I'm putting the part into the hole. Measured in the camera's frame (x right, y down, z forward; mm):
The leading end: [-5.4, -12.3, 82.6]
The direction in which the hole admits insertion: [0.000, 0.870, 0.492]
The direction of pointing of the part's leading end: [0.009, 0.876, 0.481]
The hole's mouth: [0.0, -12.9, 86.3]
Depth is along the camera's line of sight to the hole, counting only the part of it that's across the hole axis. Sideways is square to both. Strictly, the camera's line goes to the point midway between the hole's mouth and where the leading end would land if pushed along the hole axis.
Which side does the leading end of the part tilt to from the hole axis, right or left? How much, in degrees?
0°
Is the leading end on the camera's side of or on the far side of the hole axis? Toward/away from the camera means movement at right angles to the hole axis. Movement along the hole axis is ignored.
Camera's side
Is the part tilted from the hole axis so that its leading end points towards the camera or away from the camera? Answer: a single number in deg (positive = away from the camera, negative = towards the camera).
-1
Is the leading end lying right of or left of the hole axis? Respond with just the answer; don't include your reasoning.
Left
